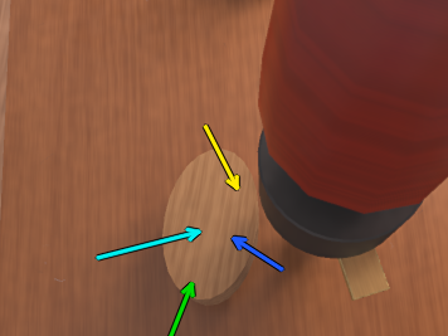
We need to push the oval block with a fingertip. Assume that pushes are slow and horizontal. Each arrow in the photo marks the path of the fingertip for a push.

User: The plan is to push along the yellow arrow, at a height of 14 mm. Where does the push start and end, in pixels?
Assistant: From (205, 126) to (236, 187)

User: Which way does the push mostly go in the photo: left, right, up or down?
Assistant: down

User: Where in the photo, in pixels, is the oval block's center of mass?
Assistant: (213, 229)

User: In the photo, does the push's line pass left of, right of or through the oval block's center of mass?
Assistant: Right of it

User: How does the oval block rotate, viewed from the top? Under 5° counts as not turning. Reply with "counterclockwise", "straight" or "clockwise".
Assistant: clockwise
